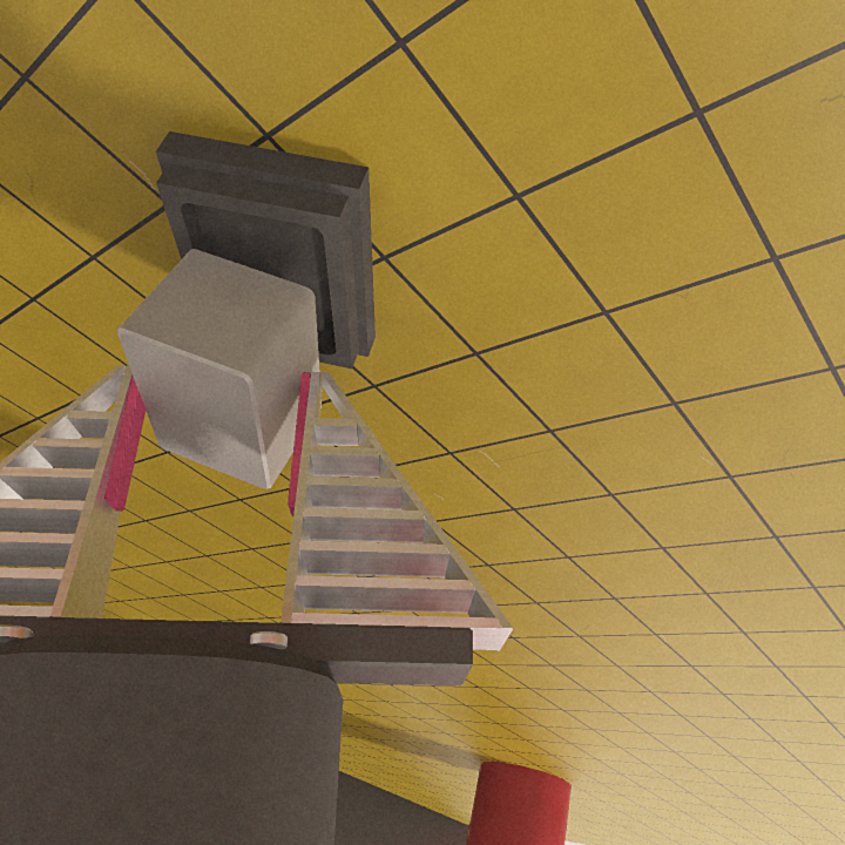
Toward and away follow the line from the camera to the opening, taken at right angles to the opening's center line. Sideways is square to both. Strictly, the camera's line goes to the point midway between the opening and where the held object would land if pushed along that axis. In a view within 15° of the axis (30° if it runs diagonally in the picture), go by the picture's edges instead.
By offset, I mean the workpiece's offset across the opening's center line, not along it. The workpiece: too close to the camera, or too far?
Too far

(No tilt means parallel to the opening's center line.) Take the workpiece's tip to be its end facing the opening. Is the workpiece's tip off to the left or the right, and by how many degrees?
The right, 10°

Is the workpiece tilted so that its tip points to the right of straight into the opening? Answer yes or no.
yes

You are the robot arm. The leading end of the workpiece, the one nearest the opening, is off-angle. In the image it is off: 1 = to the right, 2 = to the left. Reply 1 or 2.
1

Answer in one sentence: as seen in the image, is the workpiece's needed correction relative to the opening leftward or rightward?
Its needed correction is leftward.
